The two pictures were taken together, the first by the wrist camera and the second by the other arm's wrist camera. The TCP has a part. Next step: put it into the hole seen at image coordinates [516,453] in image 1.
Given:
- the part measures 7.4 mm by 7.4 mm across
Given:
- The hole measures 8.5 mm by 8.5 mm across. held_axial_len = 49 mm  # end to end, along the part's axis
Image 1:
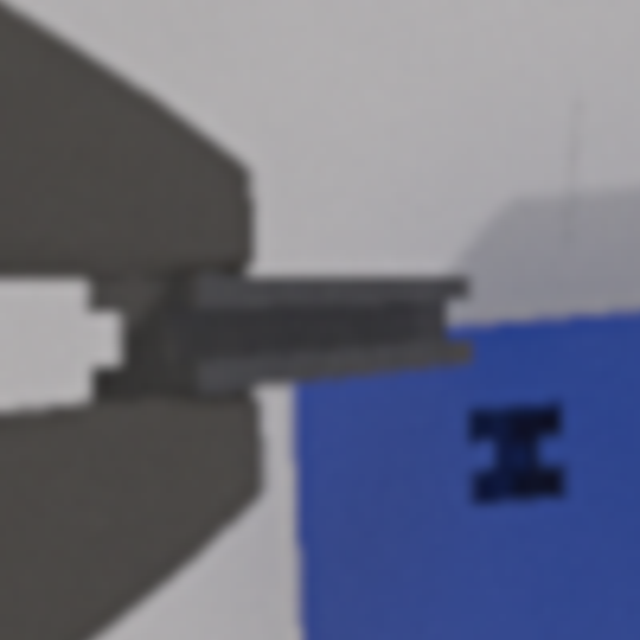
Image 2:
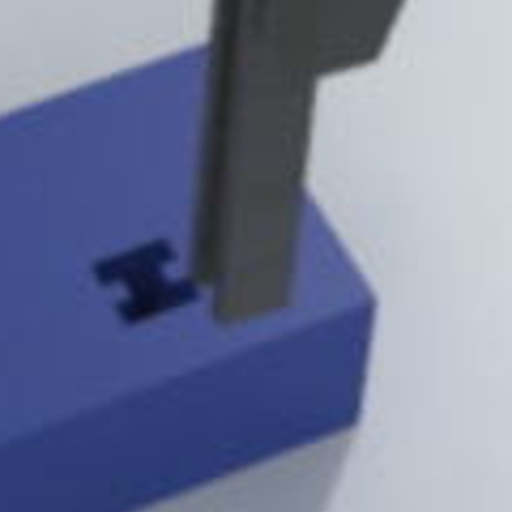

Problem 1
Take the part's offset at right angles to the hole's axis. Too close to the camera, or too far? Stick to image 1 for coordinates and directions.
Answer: Too far.
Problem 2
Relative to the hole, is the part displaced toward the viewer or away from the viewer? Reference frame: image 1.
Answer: Away from the viewer
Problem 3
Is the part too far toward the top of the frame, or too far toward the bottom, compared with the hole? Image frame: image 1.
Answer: Too far toward the top
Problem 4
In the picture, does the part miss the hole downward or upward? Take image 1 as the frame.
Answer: It misses upward in the picture.
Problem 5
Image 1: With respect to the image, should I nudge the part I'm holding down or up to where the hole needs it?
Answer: down
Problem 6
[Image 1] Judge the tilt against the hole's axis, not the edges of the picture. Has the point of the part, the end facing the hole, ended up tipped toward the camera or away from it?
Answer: Toward the camera
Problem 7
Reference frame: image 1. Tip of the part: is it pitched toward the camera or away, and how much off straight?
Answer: Toward, 3°
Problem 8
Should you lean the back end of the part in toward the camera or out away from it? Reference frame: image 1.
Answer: toward
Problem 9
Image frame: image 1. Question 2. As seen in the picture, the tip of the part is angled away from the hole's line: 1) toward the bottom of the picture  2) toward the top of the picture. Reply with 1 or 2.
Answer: 2
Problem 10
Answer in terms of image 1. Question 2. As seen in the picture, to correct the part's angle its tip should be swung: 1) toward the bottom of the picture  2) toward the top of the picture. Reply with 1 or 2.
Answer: 1
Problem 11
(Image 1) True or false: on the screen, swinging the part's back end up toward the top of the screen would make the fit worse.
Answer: False
